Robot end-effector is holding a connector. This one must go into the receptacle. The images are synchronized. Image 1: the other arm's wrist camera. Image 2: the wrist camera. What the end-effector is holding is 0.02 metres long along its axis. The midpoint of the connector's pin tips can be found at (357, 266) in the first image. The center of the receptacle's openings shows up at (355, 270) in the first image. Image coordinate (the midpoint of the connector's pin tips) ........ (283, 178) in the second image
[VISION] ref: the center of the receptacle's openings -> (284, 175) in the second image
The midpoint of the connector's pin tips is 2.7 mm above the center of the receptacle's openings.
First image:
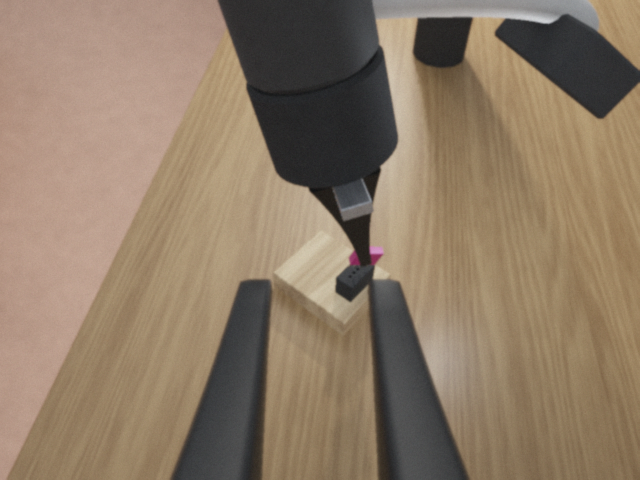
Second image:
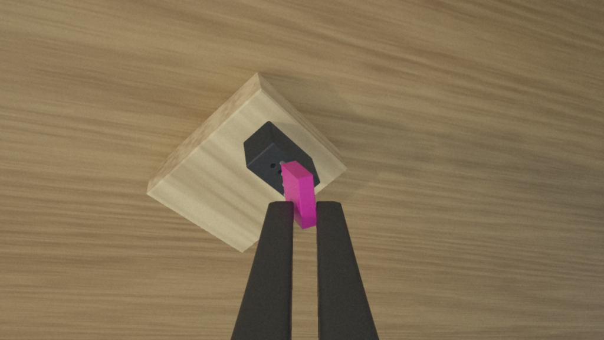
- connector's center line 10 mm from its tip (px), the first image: (363, 258)
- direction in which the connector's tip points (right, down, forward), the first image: [-0.30, 0.50, 0.81]
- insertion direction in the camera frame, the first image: [-0.02, 0.65, 0.76]
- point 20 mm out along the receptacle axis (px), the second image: (295, 217)
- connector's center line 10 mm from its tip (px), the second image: (295, 190)
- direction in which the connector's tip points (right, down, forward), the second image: [-0.37, -0.31, 0.88]
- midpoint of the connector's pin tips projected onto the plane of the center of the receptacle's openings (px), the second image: (282, 173)
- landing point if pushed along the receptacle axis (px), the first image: (356, 269)

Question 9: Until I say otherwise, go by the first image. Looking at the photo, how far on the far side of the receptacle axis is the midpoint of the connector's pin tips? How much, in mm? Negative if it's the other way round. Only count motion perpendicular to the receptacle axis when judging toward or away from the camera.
1

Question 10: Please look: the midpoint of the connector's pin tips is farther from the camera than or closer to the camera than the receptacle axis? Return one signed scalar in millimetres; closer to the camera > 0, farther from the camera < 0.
-1

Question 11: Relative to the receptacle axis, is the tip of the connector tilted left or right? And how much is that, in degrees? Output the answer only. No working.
18 degrees left

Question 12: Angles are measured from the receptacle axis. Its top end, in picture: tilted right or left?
right

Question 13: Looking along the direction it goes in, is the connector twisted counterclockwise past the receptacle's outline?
No.

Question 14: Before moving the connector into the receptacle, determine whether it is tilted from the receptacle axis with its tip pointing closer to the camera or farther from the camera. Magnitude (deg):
7 degrees farther

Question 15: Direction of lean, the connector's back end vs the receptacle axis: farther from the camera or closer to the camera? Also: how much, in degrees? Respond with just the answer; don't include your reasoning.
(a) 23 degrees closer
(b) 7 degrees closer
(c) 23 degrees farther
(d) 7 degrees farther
b

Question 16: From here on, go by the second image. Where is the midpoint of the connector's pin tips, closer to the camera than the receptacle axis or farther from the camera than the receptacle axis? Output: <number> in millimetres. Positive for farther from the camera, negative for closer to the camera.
-1
